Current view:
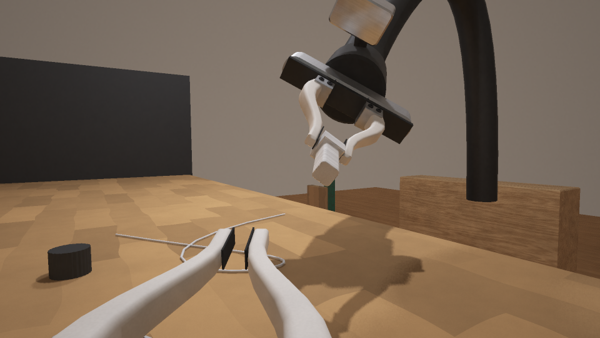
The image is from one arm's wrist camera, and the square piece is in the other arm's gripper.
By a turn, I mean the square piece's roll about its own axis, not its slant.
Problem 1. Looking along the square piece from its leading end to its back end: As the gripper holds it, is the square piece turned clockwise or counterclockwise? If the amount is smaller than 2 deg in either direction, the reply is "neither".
Clockwise

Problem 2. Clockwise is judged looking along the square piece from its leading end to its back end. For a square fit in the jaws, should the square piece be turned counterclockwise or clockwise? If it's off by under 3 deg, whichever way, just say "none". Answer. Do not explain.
Counterclockwise
